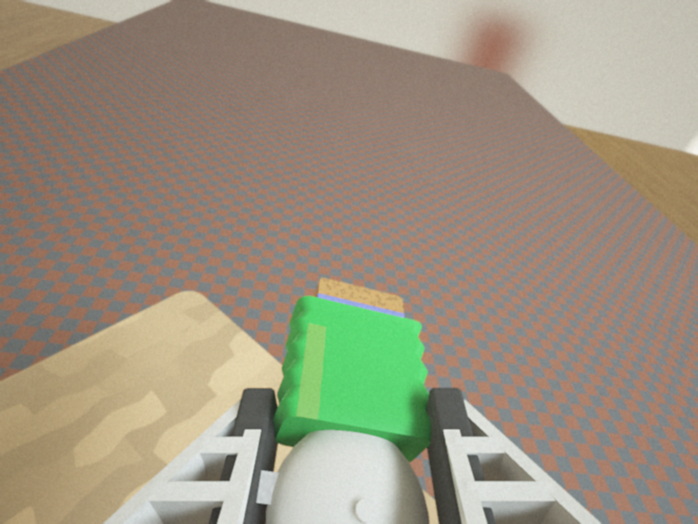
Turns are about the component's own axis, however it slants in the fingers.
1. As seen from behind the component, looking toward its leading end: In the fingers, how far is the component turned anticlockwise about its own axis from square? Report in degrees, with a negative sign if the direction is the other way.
-18

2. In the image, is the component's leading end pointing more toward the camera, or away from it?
Away

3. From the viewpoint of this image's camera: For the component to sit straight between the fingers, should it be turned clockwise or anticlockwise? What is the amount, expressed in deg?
Anticlockwise, 18°
